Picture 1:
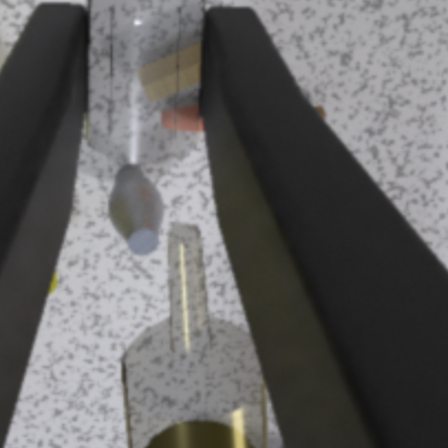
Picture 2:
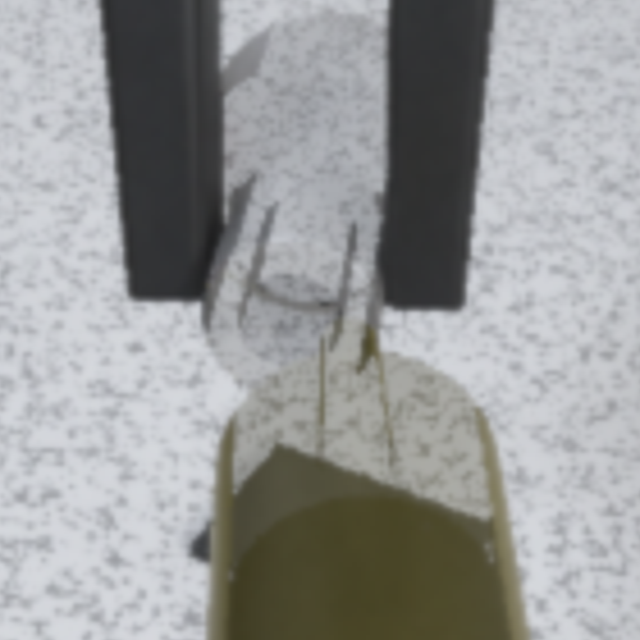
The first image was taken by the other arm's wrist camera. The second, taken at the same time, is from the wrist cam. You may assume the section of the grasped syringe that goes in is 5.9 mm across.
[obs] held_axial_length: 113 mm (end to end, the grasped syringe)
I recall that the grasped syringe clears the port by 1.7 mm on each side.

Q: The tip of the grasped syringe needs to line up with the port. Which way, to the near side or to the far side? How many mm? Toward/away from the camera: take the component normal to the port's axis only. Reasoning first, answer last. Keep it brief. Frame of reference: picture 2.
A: Picture 2: tip at [349, 342], port at [290, 320]
Picture 1: tip at [183, 233], port at [142, 136]
Let g be the gap along the axis, d the offset away from picture 2's camera, and s the offset to the right in picture 2
s ≈ 5.4 mm
In picture 2 it looks 0.7 mm out along the axis: 0.44 g + 0.9 d - 0.03 s = 0.7
In picture 1 it looks 13.0 mm out along the axis: 0.87 g - 0.48 d - 0.09 s = 13.0
Solving: g = 12.6 mm, d = -5.2 mm
Answer: 5.2 mm to the far side

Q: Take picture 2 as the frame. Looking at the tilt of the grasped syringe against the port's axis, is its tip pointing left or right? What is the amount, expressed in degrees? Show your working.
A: Tip at [349, 342]
30 mm back along its center line: [360, 531]
If it were straight, that would be at [319, 527]
The difference has a component of 40.7 px right
At about 14.12 px/mm, that's 40.7 / 14.12 = 2.9 mm
Its rear end leans asin(2.9 / 30) = 6° that way, so its tip points left
Answer: 6 degrees left

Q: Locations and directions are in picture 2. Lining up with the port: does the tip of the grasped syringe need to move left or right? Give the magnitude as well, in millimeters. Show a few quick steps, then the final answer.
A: Tip at [349, 342], port at [290, 320]
Gap along the axis ≈ 12.6 mm
Pushed straight in, it lands at [359, 279]
Its miss has a component of 60.7 px right
Scale that way ≈ 11.32 px/mm
Offset = 60.7 / 11.32 = 5.4 mm
Answer: 5.4 mm left
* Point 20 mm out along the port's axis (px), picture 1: [138, 259]
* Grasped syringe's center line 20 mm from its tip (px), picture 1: [191, 352]
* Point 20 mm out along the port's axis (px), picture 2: [266, 426]
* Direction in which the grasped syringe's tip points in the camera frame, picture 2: [0.04, -0.39, 0.92]
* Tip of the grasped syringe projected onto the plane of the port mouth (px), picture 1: [187, 152]
